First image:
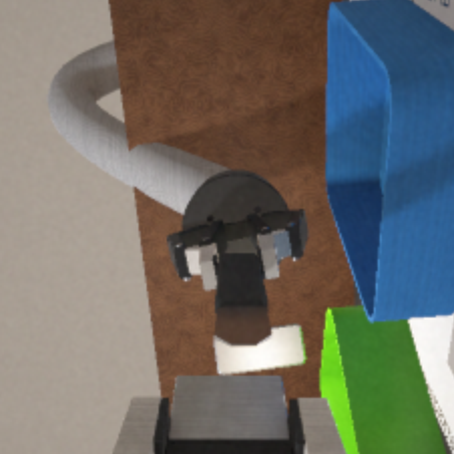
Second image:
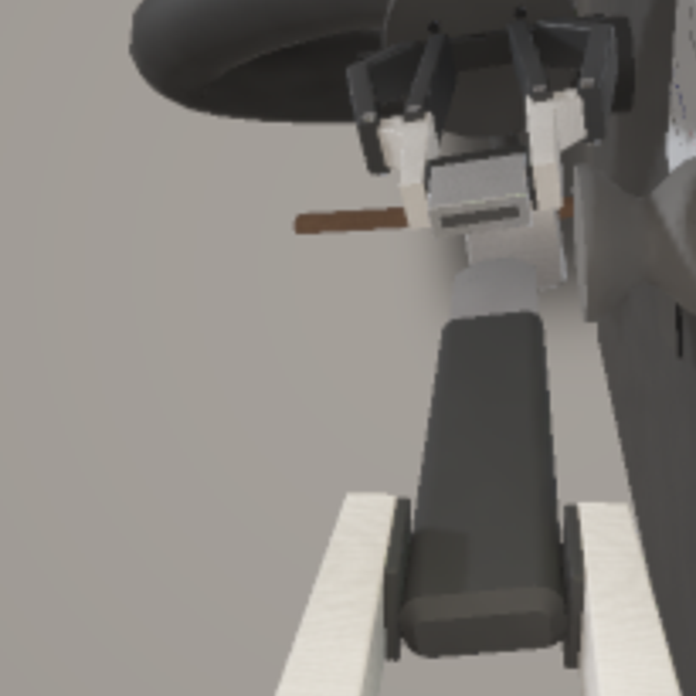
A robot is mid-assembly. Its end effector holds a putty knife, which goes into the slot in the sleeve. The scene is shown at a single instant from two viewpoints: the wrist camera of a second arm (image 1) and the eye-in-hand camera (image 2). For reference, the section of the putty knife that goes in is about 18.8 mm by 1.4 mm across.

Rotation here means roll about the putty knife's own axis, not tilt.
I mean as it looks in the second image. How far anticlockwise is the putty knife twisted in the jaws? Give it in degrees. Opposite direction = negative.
10

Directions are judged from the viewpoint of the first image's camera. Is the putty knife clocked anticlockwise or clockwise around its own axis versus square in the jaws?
Clockwise

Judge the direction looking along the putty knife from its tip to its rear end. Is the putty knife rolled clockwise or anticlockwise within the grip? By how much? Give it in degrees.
Clockwise, 10 degrees

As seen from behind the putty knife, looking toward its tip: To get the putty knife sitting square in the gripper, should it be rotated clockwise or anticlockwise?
Clockwise
